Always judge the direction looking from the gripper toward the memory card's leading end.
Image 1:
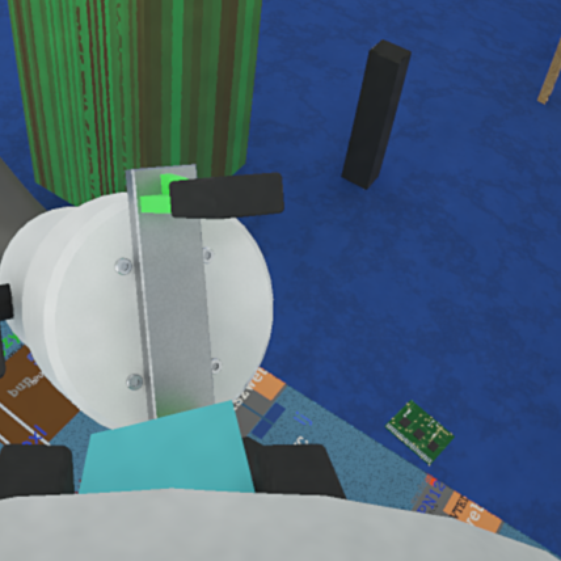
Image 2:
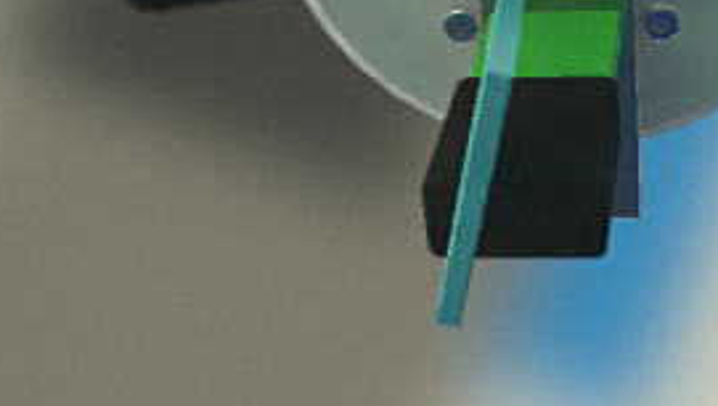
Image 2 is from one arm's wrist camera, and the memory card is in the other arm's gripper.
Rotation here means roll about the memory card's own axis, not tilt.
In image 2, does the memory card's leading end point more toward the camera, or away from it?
toward
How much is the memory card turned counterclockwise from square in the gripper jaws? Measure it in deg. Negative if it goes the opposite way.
+15
